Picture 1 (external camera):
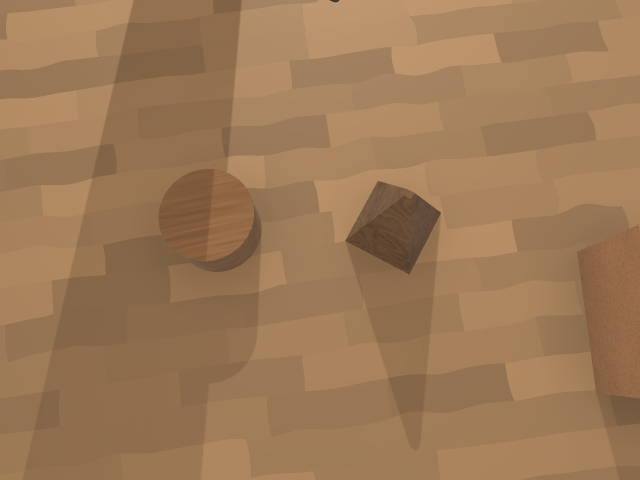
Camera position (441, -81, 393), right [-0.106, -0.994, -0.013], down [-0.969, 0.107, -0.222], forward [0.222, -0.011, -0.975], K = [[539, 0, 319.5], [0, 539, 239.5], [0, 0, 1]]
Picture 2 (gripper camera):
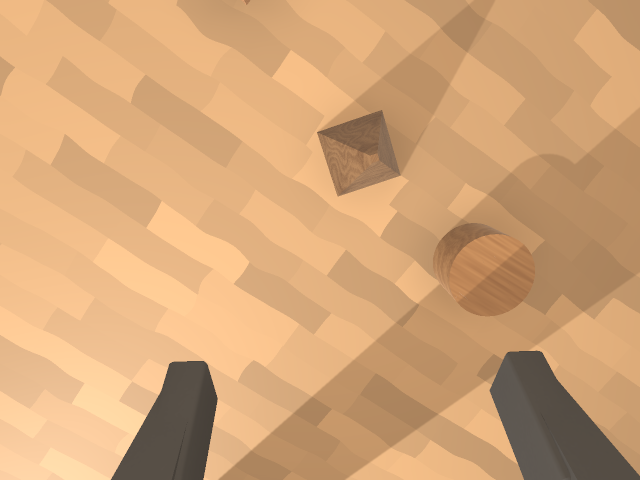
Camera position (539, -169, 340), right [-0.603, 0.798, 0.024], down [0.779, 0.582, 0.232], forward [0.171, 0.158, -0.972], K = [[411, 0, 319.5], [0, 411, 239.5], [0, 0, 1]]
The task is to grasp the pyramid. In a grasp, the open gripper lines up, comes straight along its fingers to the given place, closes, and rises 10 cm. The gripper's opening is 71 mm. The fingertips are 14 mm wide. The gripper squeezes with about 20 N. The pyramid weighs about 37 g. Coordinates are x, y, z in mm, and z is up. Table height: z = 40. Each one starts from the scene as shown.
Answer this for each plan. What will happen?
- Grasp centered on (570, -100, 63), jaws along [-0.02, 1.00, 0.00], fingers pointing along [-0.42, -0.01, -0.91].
The fingers miss it, and close on air.
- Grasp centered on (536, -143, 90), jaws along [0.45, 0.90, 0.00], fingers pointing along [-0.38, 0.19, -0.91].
It slips out as the fingers close.
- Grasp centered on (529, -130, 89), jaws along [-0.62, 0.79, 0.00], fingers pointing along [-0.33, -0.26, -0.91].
It's held firmly, and lifts cleanly.
